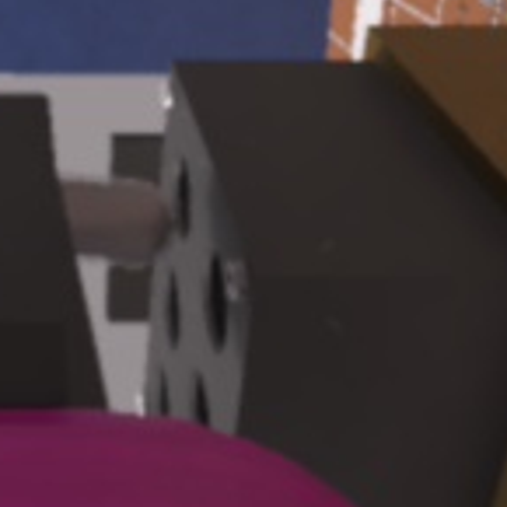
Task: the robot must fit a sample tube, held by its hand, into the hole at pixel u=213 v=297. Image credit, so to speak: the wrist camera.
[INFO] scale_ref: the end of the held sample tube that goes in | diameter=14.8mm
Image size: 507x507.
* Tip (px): (175, 226)
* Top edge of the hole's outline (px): (210, 249)
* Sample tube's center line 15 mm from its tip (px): (90, 218)
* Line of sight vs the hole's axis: 77°
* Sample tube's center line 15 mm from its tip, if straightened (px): (89, 225)
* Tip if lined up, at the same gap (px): (176, 297)
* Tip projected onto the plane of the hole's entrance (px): (211, 226)
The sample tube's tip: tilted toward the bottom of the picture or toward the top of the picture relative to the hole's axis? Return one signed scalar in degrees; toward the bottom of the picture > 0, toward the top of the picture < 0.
5
